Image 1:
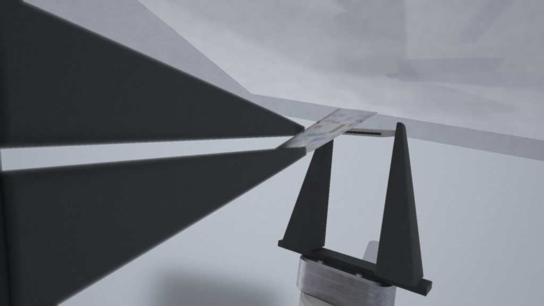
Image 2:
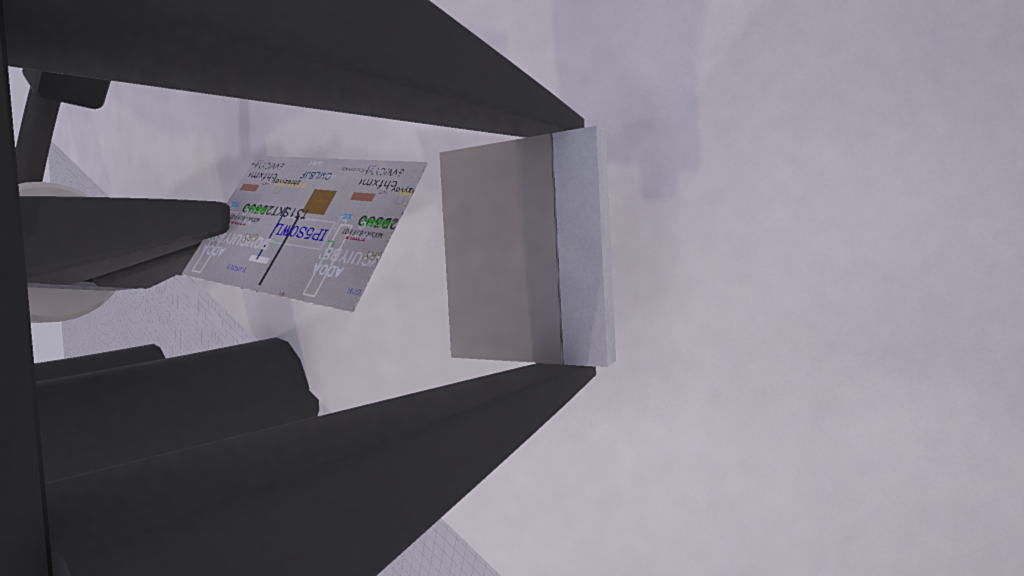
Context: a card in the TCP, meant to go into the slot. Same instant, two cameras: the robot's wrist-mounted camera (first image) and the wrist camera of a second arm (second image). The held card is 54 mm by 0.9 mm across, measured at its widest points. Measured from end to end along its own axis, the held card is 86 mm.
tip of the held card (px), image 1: (342,132)
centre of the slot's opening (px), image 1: (345,131)
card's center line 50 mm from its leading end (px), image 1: (317,136)
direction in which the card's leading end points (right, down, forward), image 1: [0.48, -0.08, 0.88]
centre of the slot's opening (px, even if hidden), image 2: (449,255)
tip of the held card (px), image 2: (392,233)
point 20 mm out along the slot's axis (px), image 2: (397,258)
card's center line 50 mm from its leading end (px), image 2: (284,220)
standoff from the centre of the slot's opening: 21 mm
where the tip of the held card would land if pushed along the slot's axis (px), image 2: (447,229)
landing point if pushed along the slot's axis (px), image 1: (354,132)

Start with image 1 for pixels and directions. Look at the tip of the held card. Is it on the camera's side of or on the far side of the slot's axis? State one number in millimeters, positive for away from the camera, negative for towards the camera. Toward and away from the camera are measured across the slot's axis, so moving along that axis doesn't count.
-7

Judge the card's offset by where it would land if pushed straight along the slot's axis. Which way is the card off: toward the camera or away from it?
Toward the camera, 7 mm.

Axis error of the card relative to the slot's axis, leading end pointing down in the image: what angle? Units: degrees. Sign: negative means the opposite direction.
-1.3

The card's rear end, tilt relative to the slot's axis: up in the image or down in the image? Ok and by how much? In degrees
down, 1.3°

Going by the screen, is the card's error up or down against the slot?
The error is down on the screen.

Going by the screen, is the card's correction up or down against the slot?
The correction is up on the screen.

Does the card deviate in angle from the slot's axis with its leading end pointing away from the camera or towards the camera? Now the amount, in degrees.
away, 8.6°

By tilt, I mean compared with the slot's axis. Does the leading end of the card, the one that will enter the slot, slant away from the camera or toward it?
away

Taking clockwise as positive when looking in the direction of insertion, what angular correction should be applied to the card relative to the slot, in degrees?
33.1°

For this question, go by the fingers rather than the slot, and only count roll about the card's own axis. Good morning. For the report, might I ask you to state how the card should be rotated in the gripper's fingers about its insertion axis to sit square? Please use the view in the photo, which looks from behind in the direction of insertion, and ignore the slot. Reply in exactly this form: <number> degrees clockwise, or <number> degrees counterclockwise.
25.8 degrees clockwise

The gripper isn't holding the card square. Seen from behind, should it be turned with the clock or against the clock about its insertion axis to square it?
It should be turned with the clock.

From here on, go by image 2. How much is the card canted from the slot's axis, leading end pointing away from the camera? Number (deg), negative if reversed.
0.2
